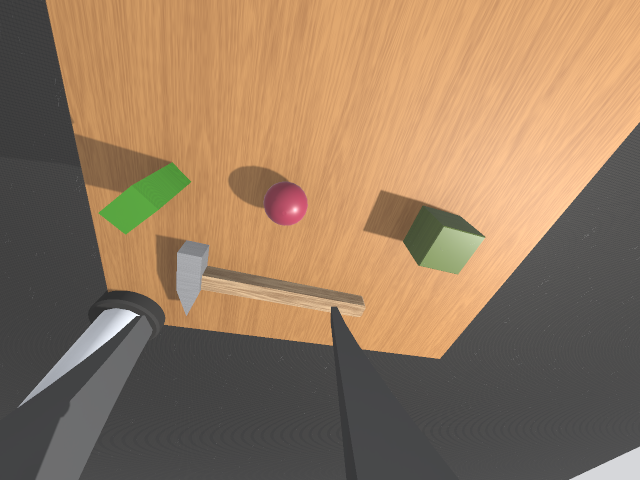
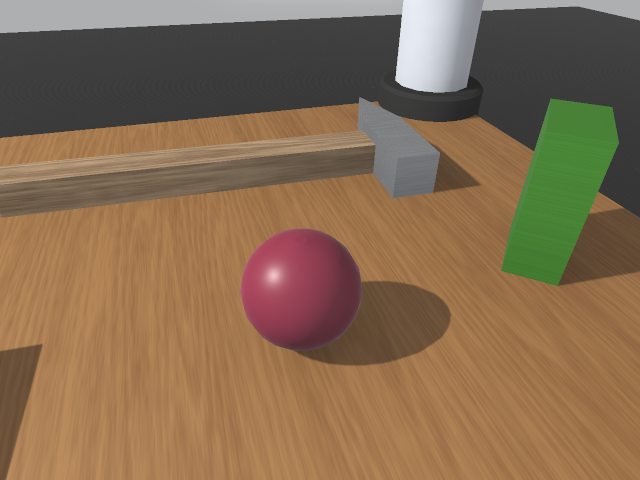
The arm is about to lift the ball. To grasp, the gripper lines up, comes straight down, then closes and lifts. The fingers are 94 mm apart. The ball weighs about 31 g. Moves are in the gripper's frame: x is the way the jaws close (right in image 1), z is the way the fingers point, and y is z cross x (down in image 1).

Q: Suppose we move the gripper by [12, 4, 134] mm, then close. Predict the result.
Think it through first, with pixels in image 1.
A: Open fingertips: [234, 215] and [329, 212]
Their height above the table: 43 mm
Way in: clear.
The fingers overlap it by 3 mm from their tips.
They meet a corner or a slope.
That's too steep for friction to hold.
Answer: It slips out of the fingers as they lift.
